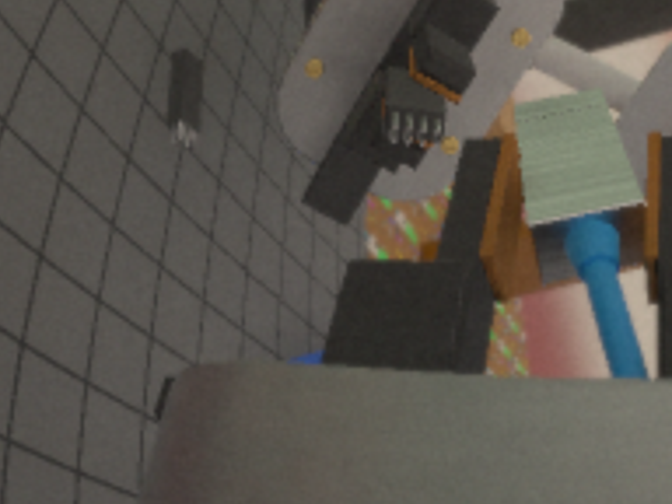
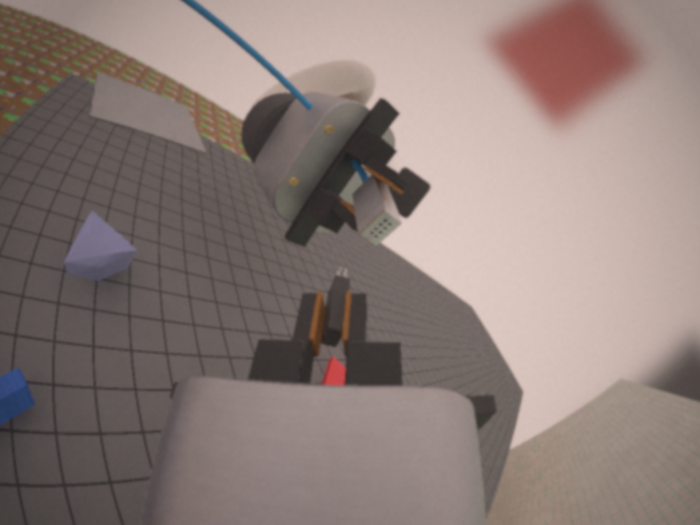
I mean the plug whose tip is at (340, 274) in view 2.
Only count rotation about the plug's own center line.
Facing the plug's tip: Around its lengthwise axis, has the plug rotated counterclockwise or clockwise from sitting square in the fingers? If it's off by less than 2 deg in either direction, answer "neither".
counterclockwise
